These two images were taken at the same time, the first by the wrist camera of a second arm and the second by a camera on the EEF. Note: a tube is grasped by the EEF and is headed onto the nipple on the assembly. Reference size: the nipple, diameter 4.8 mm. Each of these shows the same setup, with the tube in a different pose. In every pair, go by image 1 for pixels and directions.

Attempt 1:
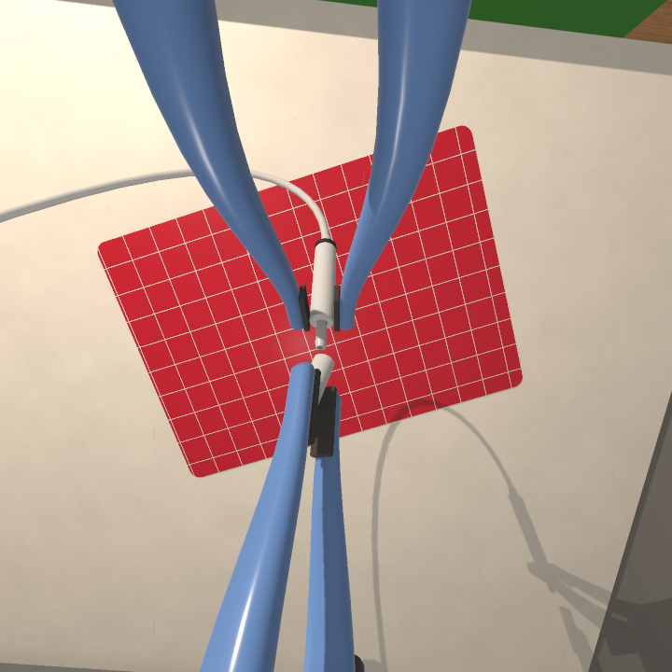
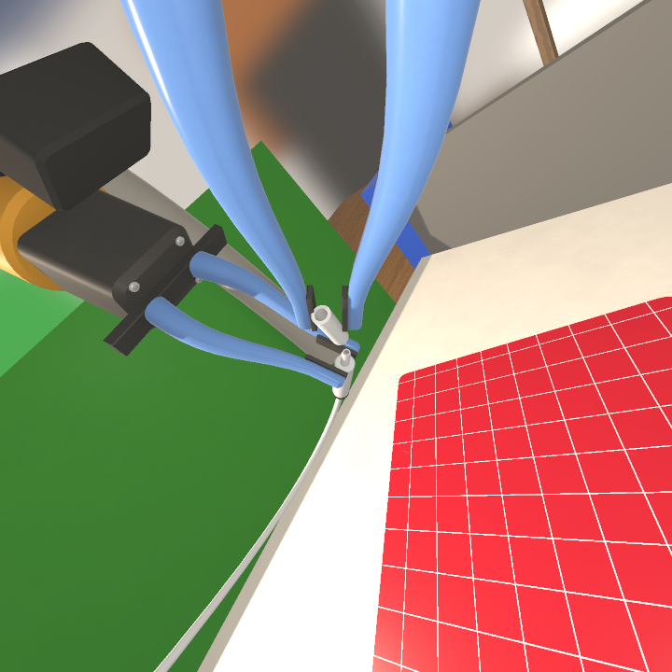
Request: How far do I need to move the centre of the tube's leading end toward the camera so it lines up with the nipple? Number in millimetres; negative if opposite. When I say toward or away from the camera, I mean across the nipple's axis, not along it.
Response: -4.5

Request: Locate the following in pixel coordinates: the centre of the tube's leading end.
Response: (324, 360)

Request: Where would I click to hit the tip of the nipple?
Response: (320, 347)

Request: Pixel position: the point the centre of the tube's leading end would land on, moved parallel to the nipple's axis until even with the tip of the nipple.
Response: (325, 342)

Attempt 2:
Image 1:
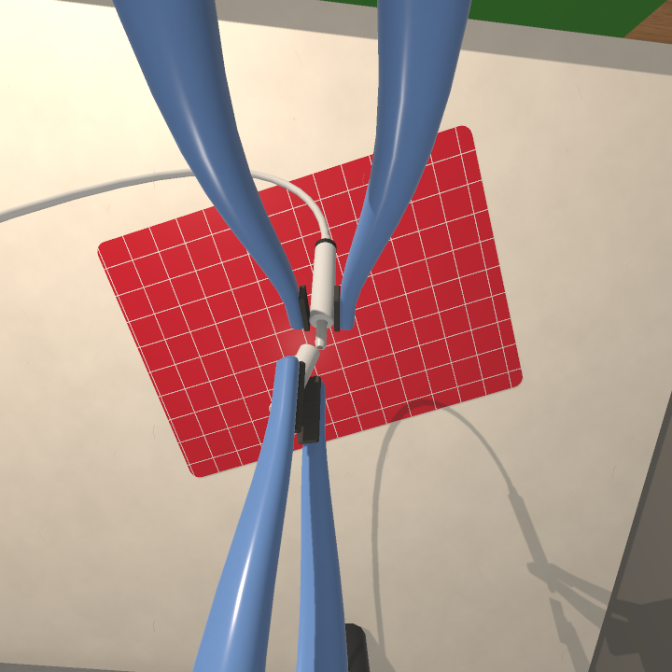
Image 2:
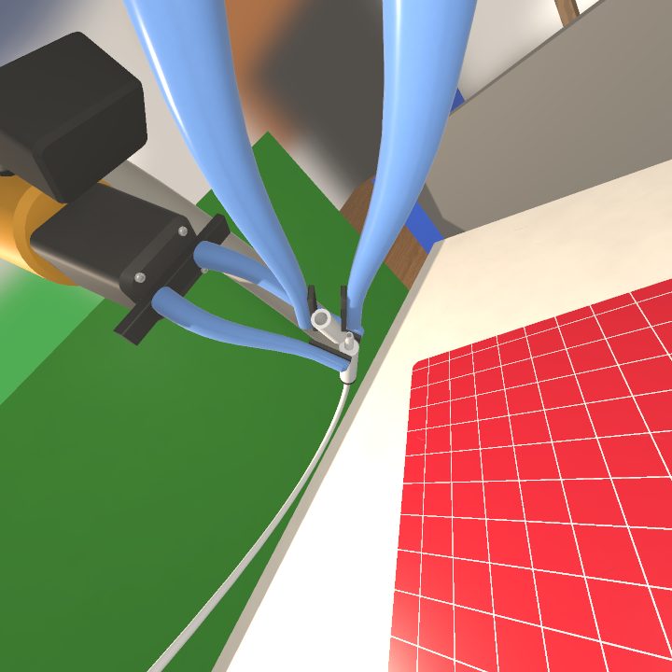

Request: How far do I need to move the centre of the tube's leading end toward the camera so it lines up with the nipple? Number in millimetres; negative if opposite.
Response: -3.4

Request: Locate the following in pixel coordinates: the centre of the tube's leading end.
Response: (310, 350)

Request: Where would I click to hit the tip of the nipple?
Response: (320, 347)

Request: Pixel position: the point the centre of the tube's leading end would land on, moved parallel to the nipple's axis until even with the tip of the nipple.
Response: (310, 342)

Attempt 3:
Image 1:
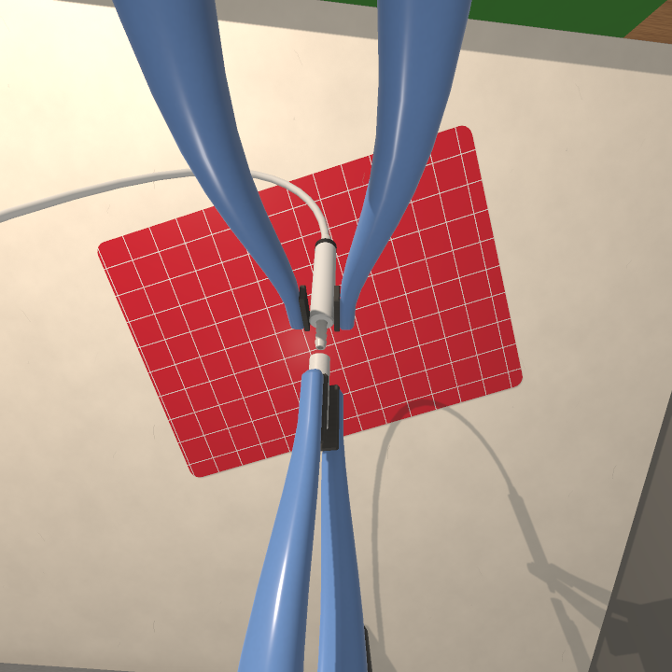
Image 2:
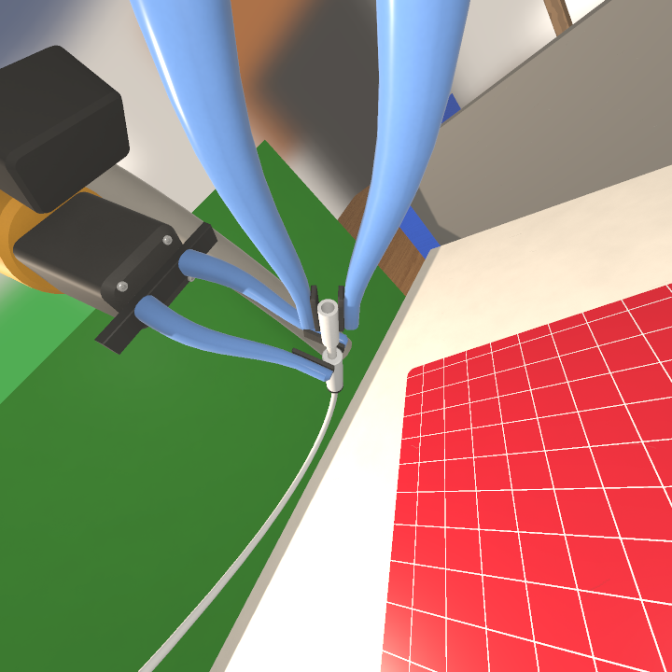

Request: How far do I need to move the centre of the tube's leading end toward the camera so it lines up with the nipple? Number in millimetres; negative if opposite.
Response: 0.0

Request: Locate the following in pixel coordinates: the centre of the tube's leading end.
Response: (320, 357)

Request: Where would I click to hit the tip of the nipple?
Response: (320, 347)

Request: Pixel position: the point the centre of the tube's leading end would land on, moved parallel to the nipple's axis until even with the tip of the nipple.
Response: (320, 347)

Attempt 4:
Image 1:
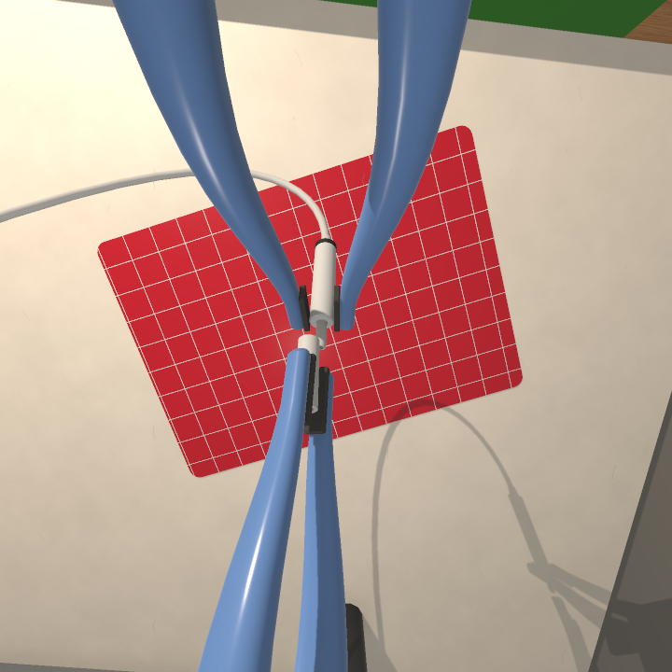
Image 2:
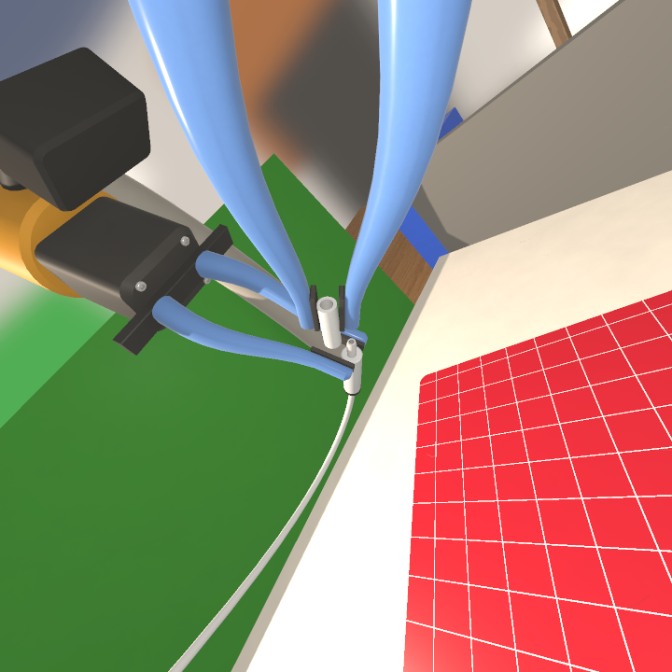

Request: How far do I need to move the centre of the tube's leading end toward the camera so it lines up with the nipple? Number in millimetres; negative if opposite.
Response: -7.2

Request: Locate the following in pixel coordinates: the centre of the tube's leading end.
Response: (309, 340)

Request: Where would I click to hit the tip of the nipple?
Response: (320, 347)

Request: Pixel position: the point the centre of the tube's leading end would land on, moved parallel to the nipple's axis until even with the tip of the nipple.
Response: (309, 337)
